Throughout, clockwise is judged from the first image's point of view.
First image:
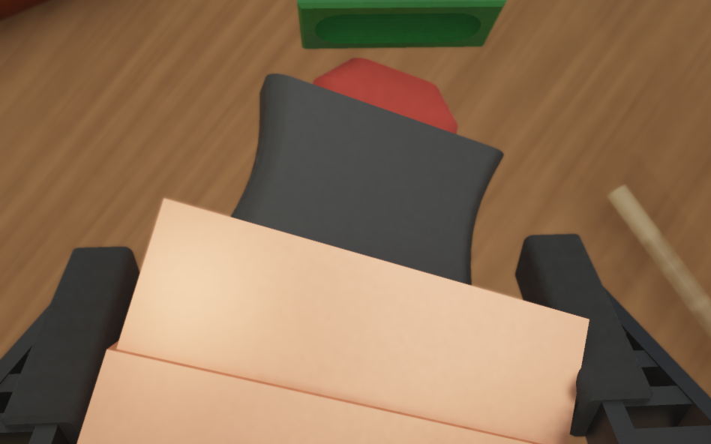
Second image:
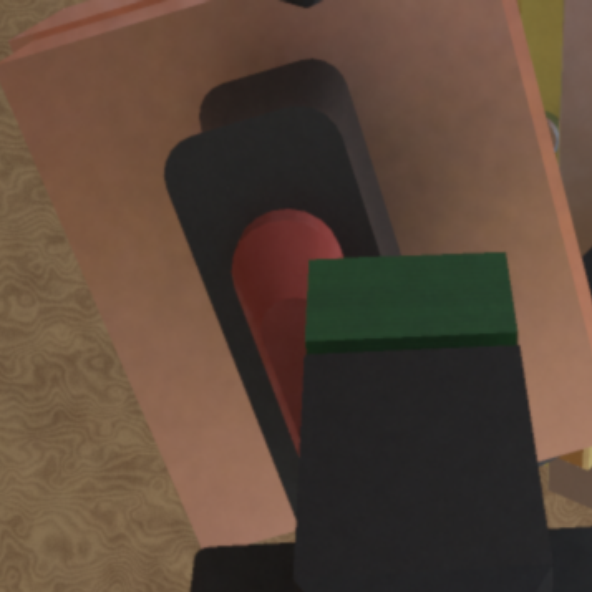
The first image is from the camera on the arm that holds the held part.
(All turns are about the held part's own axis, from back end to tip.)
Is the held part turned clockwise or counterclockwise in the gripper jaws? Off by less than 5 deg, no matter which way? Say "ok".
Clockwise
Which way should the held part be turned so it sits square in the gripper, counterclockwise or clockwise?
Counterclockwise
